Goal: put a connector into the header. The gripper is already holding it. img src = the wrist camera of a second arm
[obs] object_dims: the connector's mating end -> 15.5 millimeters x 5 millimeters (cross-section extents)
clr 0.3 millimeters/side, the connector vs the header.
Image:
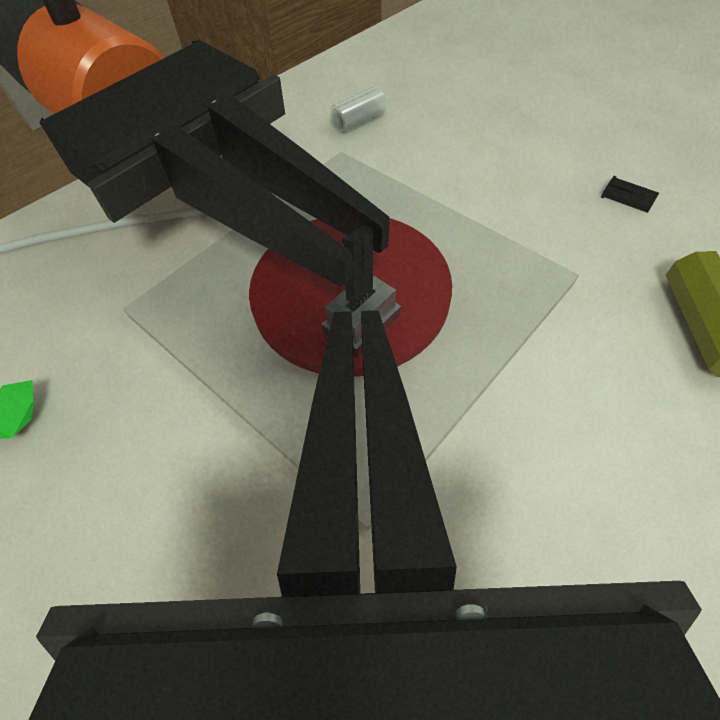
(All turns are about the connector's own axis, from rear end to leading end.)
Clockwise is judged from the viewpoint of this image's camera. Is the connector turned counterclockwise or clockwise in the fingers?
counterclockwise

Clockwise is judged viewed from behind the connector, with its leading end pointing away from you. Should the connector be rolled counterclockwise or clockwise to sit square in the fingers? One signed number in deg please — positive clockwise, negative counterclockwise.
11.9

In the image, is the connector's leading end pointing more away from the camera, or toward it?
away
